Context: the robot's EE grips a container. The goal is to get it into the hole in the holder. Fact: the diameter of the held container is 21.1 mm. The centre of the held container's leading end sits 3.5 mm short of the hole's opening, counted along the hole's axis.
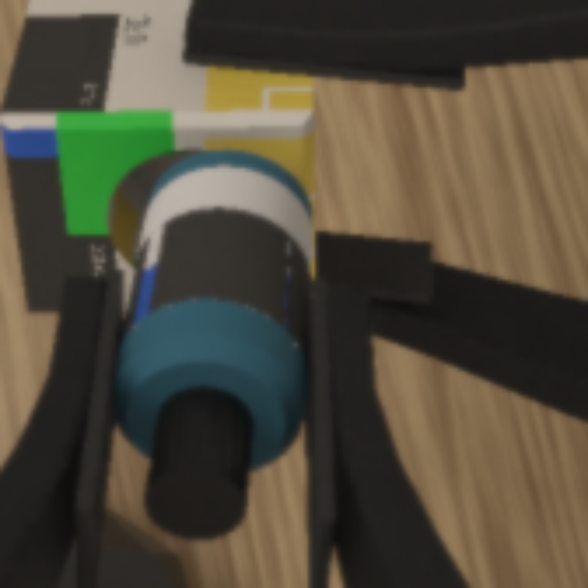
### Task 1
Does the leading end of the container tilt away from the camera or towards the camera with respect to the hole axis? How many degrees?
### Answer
0°
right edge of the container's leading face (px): (298, 215)
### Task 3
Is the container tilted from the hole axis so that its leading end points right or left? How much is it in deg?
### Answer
3° right
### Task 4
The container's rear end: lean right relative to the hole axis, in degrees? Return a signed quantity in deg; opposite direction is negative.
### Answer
-3
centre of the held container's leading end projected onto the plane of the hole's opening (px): (232, 193)
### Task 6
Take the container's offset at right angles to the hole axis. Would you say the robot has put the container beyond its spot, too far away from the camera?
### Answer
No
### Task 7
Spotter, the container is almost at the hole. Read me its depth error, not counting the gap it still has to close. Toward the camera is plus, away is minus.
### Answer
+4.9 mm
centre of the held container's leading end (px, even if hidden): (231, 209)
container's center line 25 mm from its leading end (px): (215, 338)
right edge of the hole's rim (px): (281, 226)
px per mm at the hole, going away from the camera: 6.1
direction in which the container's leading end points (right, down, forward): [0.07, -0.58, 0.81]
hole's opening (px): (194, 221)
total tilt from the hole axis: 3°
